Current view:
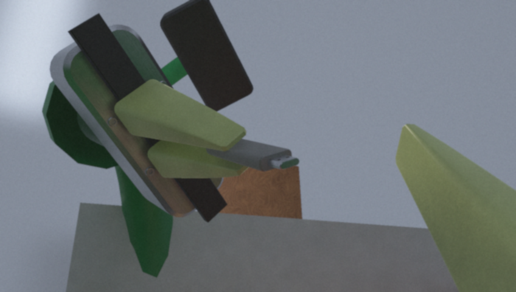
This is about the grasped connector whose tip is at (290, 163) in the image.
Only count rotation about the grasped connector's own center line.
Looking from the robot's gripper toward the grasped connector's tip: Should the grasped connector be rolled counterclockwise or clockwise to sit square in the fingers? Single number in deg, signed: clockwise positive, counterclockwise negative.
25
